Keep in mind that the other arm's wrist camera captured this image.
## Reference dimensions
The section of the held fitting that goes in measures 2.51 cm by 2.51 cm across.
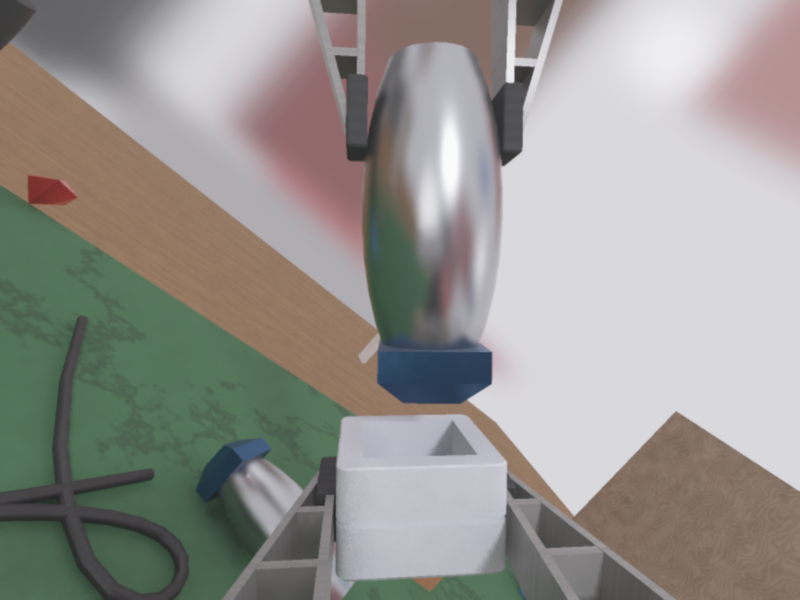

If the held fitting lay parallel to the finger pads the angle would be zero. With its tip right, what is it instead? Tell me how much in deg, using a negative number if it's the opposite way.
0

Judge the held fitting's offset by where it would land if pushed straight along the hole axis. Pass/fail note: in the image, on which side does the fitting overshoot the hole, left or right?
Right

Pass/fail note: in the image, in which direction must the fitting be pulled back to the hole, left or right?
Left

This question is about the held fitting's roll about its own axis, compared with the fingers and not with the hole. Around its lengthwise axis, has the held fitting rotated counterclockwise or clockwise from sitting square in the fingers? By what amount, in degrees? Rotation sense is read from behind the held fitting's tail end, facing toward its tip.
5 degrees clockwise

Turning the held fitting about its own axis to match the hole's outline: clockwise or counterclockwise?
counterclockwise

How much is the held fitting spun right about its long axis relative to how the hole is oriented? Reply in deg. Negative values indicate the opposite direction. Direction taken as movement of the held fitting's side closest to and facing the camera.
-5

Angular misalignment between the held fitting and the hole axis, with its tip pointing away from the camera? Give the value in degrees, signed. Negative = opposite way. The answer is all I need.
1

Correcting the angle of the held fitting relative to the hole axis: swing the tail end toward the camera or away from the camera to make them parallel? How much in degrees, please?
1 degree away

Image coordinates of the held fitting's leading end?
(429,396)

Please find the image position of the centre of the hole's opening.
(413,436)

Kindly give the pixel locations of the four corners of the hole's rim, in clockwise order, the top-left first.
(361,421), (452,420), (477,454), (362,457)

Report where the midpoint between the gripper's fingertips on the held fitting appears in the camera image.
(431,157)

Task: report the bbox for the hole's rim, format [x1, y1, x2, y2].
[361, 420, 477, 457]

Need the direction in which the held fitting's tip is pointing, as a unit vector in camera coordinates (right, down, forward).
[-0.01, 1.00, 0.04]

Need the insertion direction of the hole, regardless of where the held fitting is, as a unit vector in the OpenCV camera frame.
[-0.01, 1.00, 0.02]

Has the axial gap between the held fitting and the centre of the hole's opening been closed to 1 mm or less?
no

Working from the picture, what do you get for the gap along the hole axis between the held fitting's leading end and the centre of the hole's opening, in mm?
10

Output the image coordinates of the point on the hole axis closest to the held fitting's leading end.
(413,396)

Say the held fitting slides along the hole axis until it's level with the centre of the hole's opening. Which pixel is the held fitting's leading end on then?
(429,436)
